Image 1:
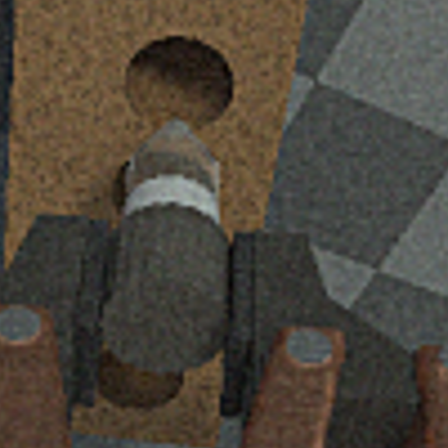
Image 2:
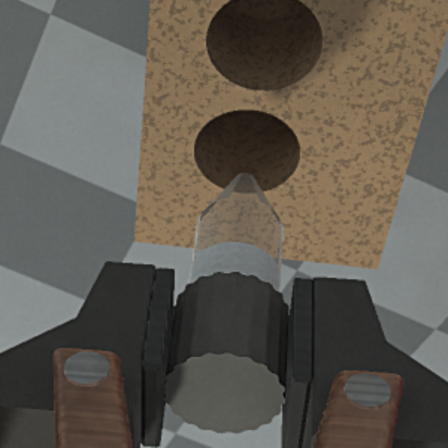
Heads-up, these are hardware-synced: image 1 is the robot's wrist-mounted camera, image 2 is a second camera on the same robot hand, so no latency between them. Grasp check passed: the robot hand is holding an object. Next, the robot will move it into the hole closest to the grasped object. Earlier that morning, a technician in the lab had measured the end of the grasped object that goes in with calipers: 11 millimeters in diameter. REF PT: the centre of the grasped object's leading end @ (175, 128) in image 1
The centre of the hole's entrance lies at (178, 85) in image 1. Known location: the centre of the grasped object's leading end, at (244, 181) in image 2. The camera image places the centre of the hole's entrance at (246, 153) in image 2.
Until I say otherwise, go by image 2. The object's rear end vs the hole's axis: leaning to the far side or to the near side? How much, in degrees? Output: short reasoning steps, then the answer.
Tip at (244, 181)
30 mm back along its center line: (228, 345)
If it were straight, that would be at (231, 350)
The difference has a component of 4.4 px to the near side
At about 5.72 px/mm, that's 4.4 / 5.72 = 0.8 mm
Its rear end leans asin(0.8 / 30) = 2° that way, so its tip points to the far side
=> near side, 2°
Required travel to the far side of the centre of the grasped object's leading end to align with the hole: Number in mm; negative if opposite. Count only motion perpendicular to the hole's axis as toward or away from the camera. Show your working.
Image 2: tip at (244, 181), hole at (246, 153)
Image 1: tip at (175, 128), hole at (178, 85)
Let g be the gap along the axis, d the offset away from image 2's camera, and s the offset to the right in image 2
s ≈ 0.0 mm
In image 2 it looks 3.7 mm out along the axis: 0.63 g + 0.78 d = 3.7
In image 1 it looks 5.5 mm out along the axis: 0.5 g - 0.87 d + 0.01 s = 5.5
Solving: g = 8.0 mm, d = -1.7 mm
=> 1.7
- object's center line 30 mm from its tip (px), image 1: (167, 280)
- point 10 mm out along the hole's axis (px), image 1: (175, 124)
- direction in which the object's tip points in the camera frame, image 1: [0.09, -0.67, 0.74]
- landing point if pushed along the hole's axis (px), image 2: (247, 142)
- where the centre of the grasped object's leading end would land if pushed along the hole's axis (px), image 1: (177, 96)
